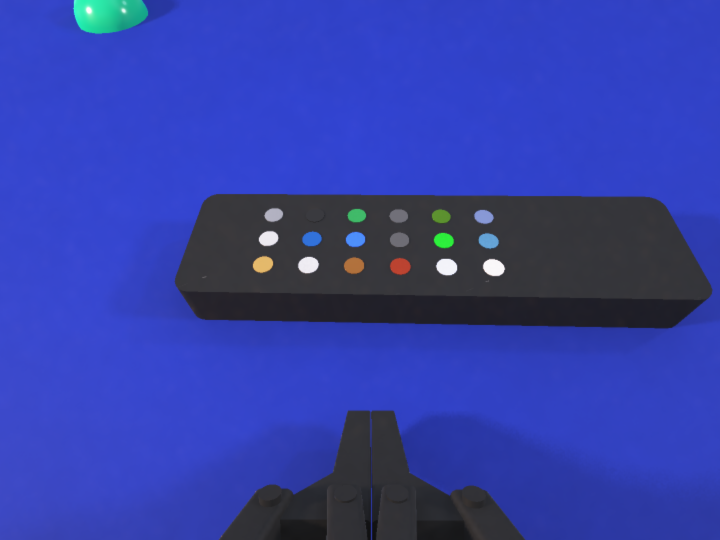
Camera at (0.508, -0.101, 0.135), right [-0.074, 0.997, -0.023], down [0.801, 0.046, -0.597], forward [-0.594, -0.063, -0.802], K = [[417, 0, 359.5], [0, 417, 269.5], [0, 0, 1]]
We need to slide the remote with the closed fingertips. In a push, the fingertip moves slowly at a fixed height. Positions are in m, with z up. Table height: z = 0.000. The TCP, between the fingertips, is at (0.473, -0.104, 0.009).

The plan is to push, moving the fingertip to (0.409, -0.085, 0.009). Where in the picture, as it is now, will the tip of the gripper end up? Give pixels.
(430, 261)

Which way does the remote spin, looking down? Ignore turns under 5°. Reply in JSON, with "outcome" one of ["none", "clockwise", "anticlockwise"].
{"outcome": "none"}

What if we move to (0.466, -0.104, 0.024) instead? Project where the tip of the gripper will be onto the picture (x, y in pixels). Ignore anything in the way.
(372, 389)

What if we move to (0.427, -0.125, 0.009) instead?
(319, 295)

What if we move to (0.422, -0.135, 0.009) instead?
(294, 282)

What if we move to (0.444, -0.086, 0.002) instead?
(427, 352)
